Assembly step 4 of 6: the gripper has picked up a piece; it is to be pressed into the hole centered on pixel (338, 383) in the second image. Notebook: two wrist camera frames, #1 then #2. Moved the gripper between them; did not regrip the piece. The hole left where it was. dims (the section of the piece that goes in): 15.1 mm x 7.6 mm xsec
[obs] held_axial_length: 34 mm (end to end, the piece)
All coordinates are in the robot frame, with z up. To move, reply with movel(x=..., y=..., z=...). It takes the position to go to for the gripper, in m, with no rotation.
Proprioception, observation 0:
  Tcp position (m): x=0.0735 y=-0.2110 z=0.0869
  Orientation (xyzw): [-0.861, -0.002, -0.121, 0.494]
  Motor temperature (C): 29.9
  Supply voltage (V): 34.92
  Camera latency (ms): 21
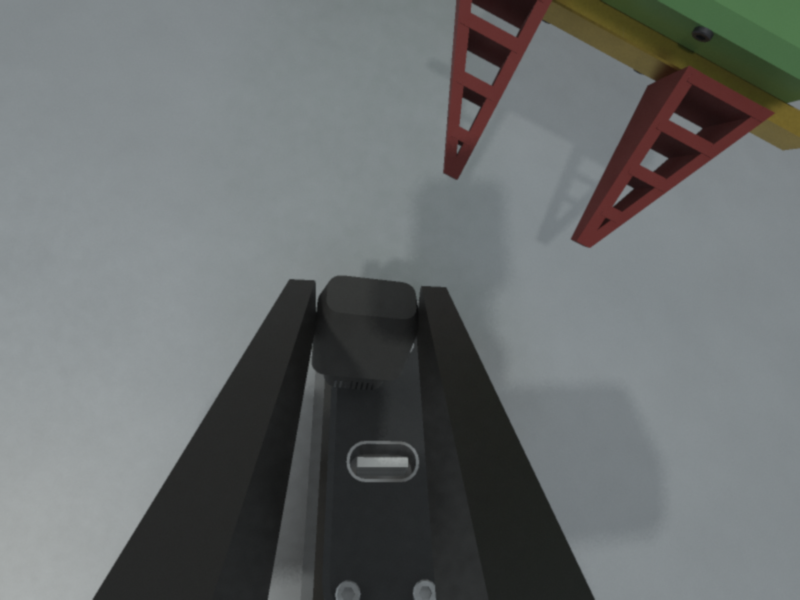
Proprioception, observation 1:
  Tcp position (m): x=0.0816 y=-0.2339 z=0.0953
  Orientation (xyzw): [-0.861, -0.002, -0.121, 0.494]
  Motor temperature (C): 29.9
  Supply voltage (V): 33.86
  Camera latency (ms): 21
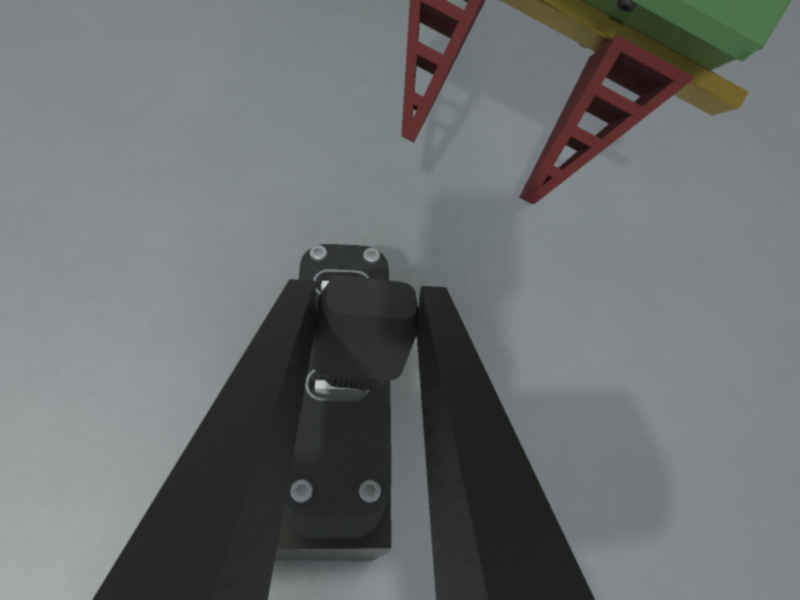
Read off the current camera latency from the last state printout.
21 ms
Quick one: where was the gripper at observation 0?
x=0.0735 y=-0.2110 z=0.0869
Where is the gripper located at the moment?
x=0.0816 y=-0.2339 z=0.0953
